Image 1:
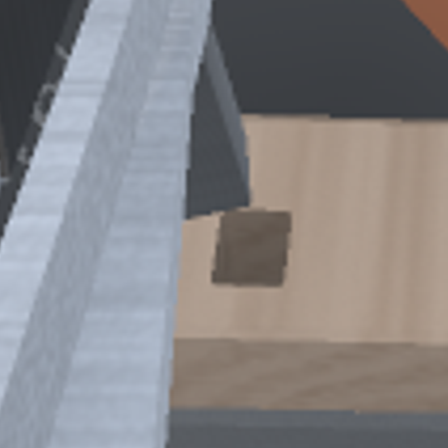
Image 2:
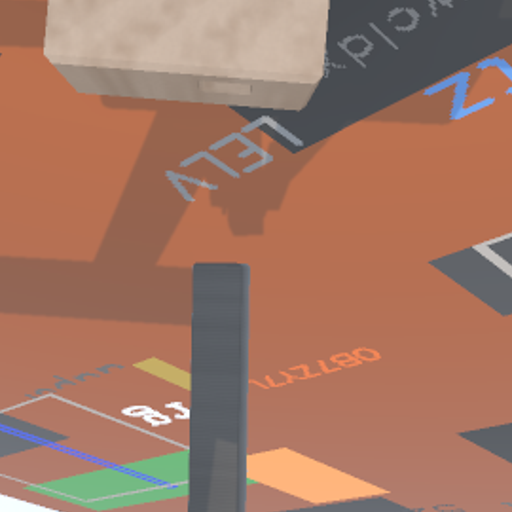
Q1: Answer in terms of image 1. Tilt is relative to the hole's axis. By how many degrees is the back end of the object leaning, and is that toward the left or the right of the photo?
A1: 4°, toward the left.
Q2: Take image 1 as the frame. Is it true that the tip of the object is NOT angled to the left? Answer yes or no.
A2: yes
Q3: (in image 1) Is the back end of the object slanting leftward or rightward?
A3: It slants leftward.
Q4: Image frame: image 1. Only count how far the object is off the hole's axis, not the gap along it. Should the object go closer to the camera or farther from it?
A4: Farther
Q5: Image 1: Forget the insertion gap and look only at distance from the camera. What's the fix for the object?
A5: Move it away from the camera.
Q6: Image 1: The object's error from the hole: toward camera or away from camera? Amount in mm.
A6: Toward camera, 2.9 mm.
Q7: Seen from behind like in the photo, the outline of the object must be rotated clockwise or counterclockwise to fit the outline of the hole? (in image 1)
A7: clockwise
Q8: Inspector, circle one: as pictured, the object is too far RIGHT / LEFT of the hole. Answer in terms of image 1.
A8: Left
